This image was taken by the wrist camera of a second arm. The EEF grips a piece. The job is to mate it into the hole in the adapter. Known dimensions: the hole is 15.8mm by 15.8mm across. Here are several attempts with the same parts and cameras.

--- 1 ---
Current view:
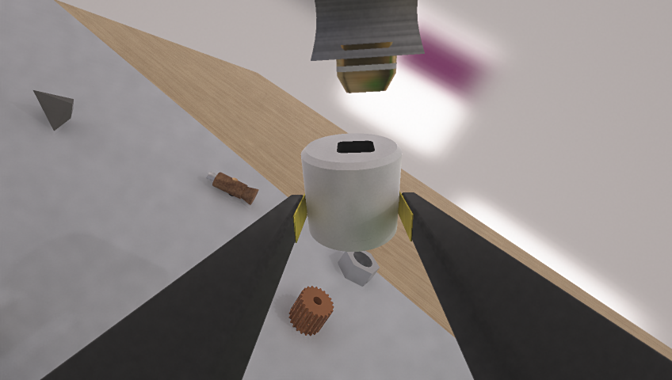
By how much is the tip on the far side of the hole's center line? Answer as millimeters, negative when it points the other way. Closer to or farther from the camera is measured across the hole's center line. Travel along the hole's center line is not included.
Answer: -32
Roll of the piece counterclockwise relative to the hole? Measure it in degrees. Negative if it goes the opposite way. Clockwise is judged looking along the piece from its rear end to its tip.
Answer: -0.6
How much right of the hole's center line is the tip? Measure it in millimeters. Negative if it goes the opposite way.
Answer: 4
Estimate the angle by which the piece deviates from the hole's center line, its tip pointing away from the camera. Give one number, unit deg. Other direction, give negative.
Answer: 0.0
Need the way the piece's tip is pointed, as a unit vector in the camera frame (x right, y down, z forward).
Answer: [0.06, 0.89, 0.46]

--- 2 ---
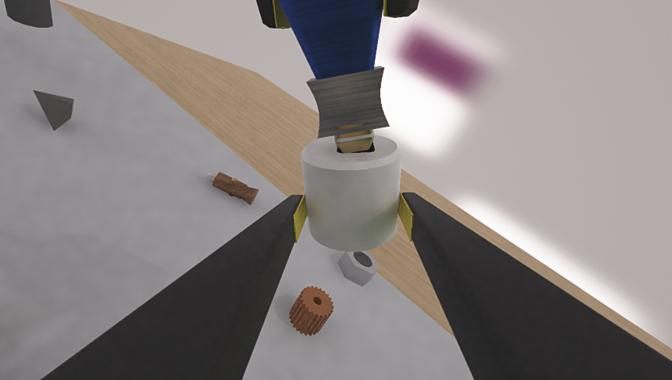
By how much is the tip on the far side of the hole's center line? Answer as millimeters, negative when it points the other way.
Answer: -4
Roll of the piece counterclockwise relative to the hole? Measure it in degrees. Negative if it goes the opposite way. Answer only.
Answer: 0.4
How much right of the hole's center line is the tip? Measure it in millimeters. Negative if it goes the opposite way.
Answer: 0
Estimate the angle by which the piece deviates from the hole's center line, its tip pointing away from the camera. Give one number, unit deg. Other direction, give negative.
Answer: -1.0
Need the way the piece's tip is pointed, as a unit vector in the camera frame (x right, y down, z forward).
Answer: [0.17, 0.89, 0.43]

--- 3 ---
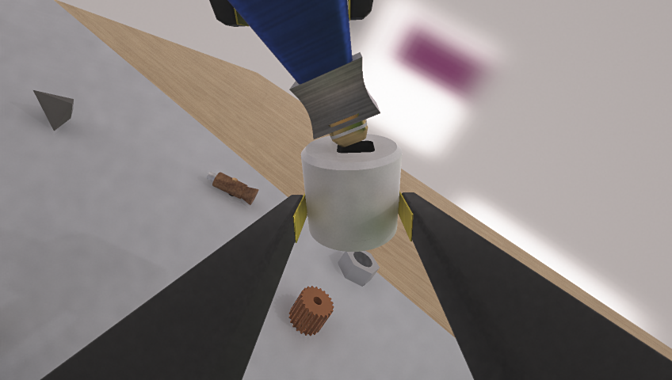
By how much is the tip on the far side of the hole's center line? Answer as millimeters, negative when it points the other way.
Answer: -1
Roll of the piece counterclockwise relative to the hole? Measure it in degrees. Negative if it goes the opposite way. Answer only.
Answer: 0.0
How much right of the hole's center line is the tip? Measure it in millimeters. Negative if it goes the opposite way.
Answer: -1
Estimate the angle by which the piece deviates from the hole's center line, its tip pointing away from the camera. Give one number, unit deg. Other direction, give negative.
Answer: 5.1
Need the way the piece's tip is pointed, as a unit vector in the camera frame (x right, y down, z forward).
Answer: [0.38, 0.79, 0.48]

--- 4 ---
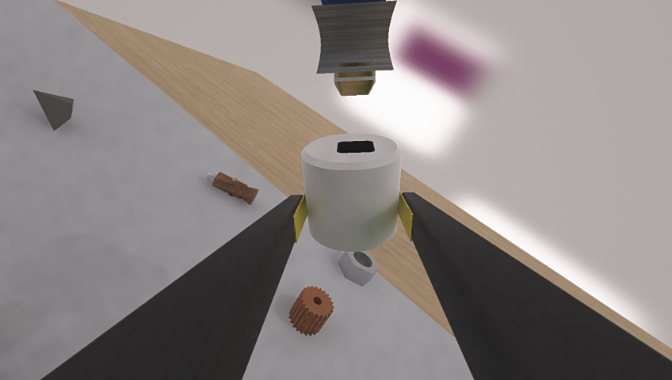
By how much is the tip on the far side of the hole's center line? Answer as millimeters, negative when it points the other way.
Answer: 0
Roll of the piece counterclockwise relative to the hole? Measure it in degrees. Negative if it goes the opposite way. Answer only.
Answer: 0.0
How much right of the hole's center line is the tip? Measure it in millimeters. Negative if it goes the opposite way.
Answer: 0
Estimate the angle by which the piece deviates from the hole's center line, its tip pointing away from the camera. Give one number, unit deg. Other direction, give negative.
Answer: 0.0
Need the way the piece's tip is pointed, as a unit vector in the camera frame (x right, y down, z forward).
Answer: [0.05, 0.89, 0.46]

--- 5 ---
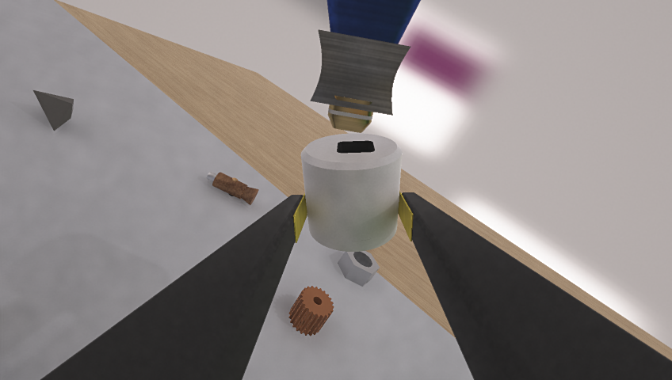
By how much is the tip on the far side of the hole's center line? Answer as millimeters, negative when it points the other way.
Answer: -13
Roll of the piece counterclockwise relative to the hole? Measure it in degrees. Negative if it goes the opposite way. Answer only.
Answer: -1.0
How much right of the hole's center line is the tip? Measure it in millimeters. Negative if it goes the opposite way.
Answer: -3
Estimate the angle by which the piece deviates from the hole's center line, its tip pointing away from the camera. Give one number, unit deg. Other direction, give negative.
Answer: 2.0
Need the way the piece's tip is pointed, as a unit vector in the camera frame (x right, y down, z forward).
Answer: [-0.16, 0.86, 0.49]

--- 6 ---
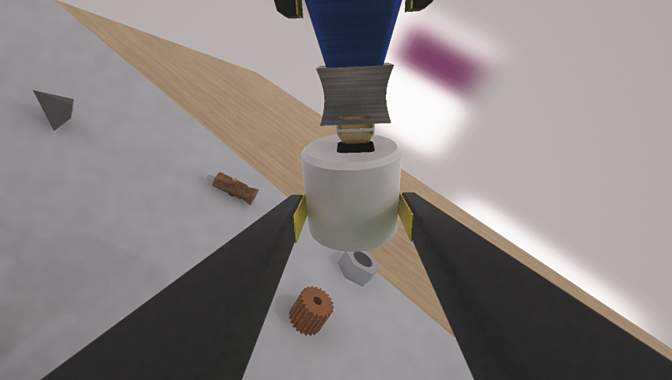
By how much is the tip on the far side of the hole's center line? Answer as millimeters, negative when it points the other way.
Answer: 0
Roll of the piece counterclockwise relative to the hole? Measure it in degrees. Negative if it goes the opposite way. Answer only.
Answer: 0.0
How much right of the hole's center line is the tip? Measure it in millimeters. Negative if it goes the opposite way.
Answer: 0
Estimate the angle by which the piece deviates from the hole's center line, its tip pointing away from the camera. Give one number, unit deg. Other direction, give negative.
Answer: 0.0
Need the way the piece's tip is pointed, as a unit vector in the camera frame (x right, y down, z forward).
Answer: [0.05, 0.89, 0.46]

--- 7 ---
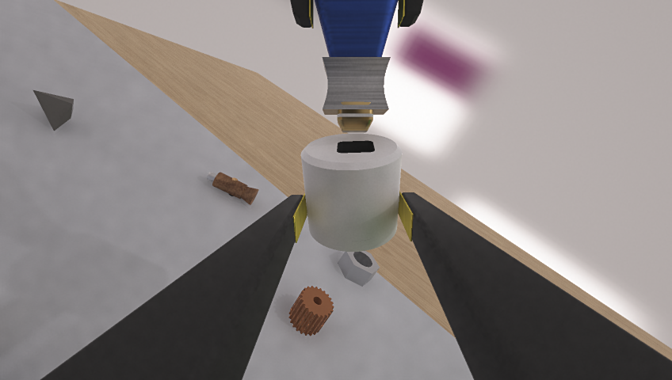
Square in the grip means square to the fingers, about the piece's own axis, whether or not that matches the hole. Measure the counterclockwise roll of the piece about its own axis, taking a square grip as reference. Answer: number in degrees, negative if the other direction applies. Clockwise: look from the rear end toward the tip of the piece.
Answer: 0.0
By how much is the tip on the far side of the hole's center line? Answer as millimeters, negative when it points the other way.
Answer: 7
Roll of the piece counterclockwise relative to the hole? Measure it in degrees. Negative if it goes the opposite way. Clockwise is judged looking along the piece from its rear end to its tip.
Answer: 1.5
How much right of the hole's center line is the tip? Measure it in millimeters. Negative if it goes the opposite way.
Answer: 0
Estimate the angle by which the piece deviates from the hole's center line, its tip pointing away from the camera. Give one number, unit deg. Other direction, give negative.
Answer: -20.0
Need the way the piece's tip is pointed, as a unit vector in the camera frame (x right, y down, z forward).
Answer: [0.00, 0.99, 0.13]

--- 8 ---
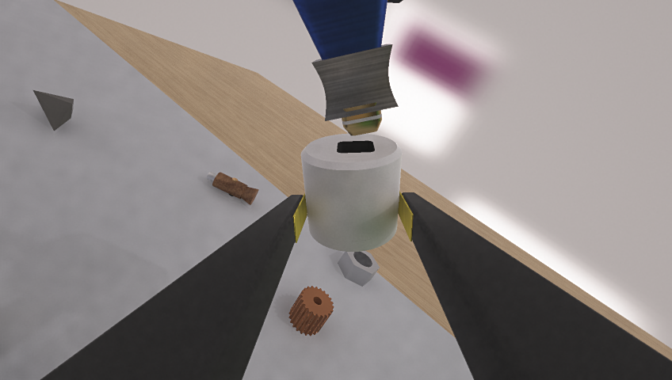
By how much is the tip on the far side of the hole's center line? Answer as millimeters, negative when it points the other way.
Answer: -3
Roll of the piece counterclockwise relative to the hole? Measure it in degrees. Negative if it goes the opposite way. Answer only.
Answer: 0.0
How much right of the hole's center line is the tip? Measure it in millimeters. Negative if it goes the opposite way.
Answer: 3
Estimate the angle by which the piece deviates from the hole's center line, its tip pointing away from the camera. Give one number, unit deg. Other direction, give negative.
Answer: 1.4
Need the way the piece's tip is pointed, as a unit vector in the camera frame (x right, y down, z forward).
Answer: [0.20, 0.87, 0.46]
